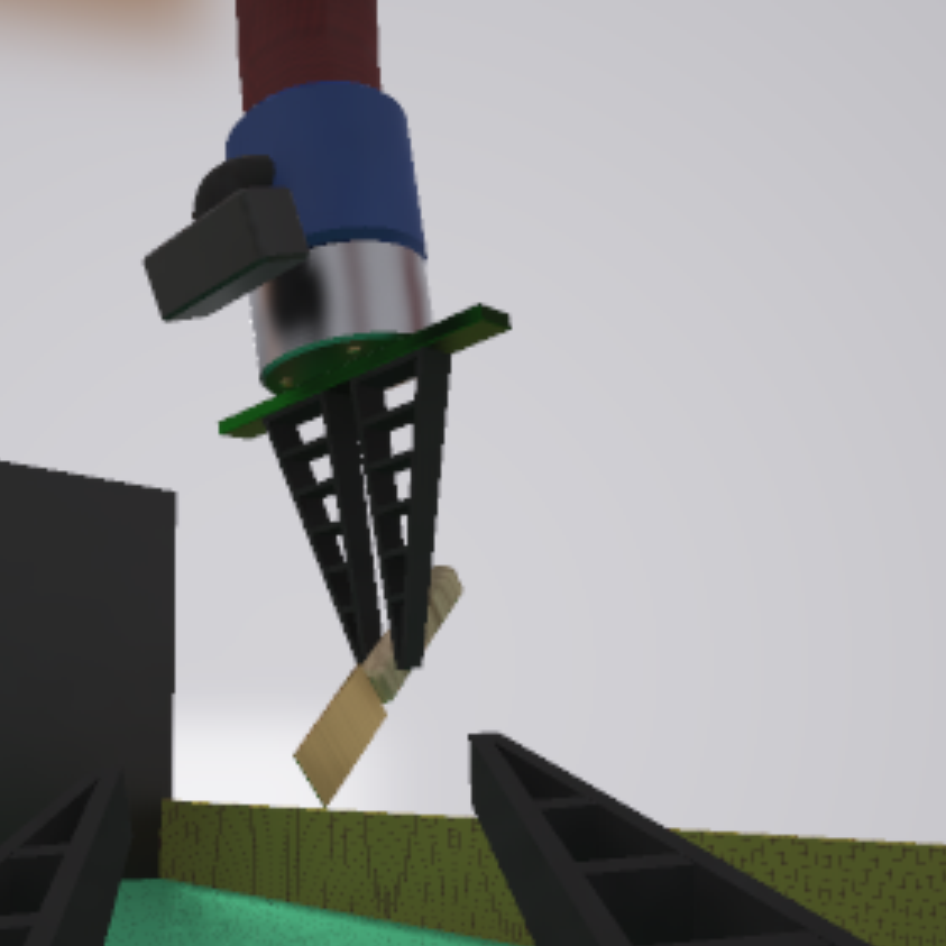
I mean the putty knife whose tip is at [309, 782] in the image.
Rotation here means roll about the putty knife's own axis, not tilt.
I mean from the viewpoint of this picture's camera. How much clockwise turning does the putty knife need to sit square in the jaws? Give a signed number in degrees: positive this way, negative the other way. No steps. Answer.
-5
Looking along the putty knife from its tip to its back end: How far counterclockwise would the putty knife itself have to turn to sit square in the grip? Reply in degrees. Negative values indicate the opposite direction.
+5
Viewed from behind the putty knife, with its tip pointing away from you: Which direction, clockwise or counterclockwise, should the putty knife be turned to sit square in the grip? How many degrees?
clockwise, 5°
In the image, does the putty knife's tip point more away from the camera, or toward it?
toward
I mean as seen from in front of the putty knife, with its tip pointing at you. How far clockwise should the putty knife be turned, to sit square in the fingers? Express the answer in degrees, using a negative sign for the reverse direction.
-5
